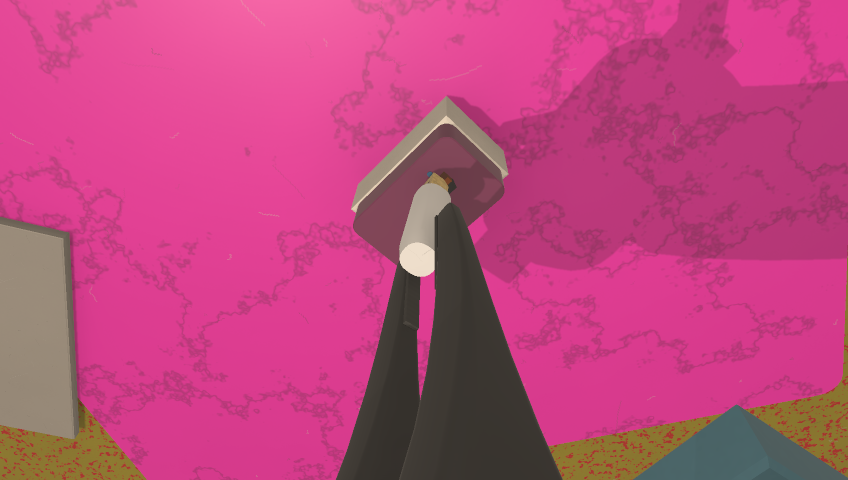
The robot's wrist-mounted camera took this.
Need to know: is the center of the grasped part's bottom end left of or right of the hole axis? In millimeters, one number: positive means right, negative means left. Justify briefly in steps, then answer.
Leading end at (435, 186), hole at (443, 185)
Gap along the axis ≈ 1.5 mm
Pushed straight in, it lands at (435, 184)
Its miss has a component of 7.9 px left
Scale that way ≈ 2.84 px/mm
Offset = 7.9 / 2.84 = 2.8 mm
Answer: -2.8
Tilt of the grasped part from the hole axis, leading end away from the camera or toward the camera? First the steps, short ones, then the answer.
If it were straight, the grasped part would be seen about 26° from end-on
It's seen about 23° from end-on
Its rear end leans 26 - 23 = 3° toward the camera, so its leading end points away from the camera
Answer: Away
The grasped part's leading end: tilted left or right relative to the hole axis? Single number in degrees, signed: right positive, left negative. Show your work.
Leading end at (435, 186)
50 mm back along its center line: (420, 255)
If it were straight, that would be at (432, 264)
The difference has a component of 12.8 px left
At about 3.59 px/mm, that's 12.8 / 3.59 = 3.6 mm
Its rear end leans asin(3.6 / 50) = 4° that way, so its leading end points right
Answer: +4
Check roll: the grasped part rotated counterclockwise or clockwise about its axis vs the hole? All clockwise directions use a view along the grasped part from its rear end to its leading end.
Counterclockwise
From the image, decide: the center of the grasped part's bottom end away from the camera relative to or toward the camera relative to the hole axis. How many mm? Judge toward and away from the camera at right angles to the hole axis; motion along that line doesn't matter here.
Toward, 0.5 mm
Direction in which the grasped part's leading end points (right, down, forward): [0.10, -0.46, 0.88]
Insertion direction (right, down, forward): [0.03, -0.51, 0.86]
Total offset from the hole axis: 2.8 mm
